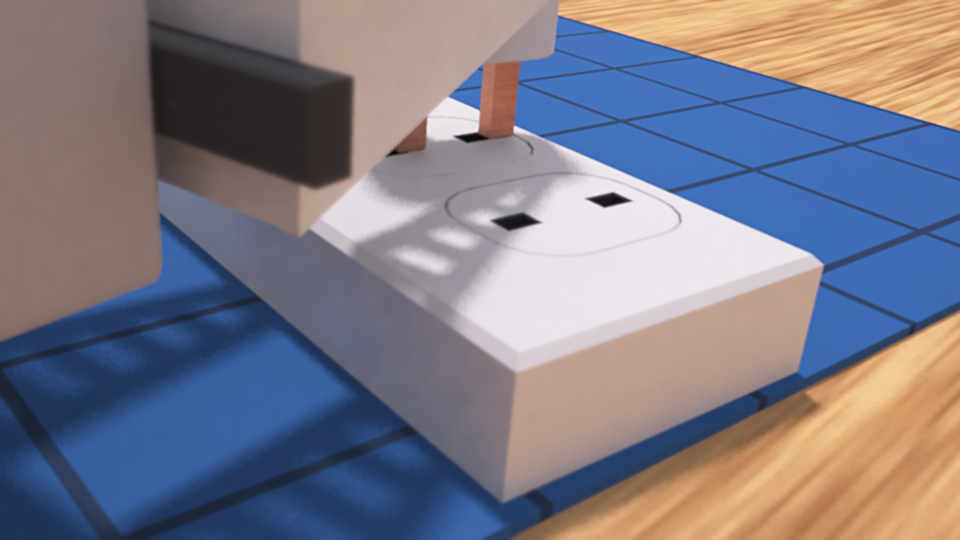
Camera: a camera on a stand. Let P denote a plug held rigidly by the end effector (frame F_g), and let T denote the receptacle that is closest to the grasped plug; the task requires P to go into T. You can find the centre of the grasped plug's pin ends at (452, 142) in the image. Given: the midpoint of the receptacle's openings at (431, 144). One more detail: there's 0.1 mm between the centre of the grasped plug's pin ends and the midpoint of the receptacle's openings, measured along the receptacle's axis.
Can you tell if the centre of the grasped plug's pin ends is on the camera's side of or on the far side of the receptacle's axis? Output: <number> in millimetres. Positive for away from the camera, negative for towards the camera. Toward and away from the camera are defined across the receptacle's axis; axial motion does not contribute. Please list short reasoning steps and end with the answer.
Leading end at (452, 142), receptacle at (431, 144)
Gap along the axis ≈ 0.1 mm
Pushed straight in, it lands at (452, 143)
Its miss has a component of 2.3 px away from the camera
Scale that way ≈ 1.54 px/mm
Offset = 2.3 / 1.54 = 1.5 mm
Answer: 1.5

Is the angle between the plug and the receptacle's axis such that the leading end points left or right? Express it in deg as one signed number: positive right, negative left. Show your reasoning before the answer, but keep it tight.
Leading end at (452, 142)
10 mm back along its center line: (455, 94)
If it were straight, that would be at (455, 94)
The difference has a component of 0.0 px left
At about 5.04 px/mm, that's 0.0 / 5.04 = 0.0 mm
Its upper end leans asin(0.0 / 10) = 0° that way
Answer: 0

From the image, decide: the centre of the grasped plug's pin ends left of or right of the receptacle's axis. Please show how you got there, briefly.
Leading end at (452, 142), receptacle at (431, 144)
Gap along the axis ≈ 0.1 mm
Pushed straight in, it lands at (452, 143)
Its miss has a component of 21.3 px right
Scale that way ≈ 4.96 px/mm
Offset = 21.3 / 4.96 = 4.3 mm
Answer: Right

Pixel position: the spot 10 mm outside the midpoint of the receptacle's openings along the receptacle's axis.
(434, 95)

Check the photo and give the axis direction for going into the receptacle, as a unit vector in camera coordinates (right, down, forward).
[-0.08, 0.90, 0.42]

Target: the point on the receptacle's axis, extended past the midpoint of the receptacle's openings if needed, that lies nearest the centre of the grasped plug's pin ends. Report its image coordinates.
(431, 143)
